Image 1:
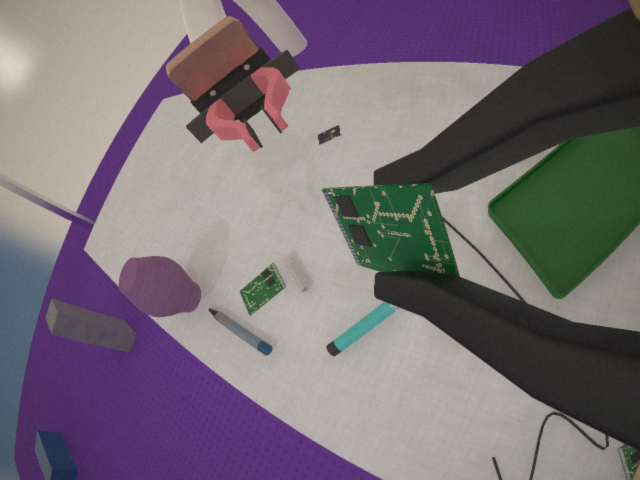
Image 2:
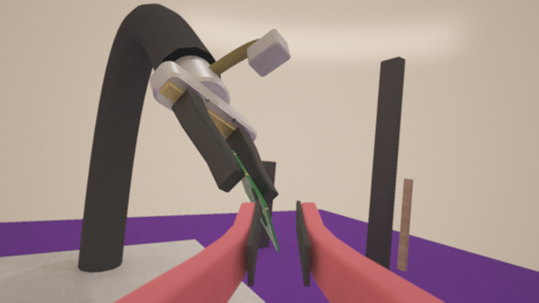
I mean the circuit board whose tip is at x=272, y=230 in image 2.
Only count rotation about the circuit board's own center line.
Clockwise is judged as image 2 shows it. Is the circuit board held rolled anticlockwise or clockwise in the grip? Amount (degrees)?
32 deg clockwise

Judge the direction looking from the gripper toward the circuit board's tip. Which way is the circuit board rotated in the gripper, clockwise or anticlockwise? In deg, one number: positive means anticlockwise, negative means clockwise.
32

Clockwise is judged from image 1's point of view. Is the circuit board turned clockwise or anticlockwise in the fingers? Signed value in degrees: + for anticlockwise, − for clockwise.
32

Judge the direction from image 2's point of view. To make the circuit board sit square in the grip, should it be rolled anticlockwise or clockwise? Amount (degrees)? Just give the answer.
32 deg anticlockwise
